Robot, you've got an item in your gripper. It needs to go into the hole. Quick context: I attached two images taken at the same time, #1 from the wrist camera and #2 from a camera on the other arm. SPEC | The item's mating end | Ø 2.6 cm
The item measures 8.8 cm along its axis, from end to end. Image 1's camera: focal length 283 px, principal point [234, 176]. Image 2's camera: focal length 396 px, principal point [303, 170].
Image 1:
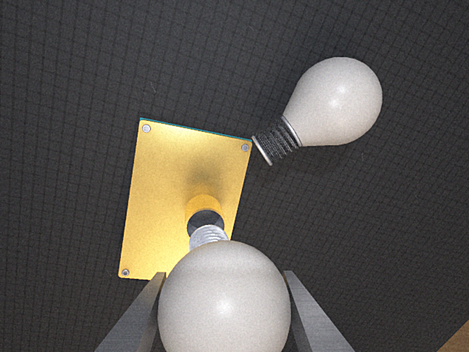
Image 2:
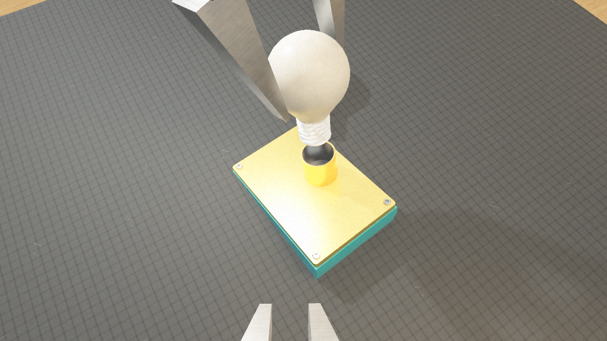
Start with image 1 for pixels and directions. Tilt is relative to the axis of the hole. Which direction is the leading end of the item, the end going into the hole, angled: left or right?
left
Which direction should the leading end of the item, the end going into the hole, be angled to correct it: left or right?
right
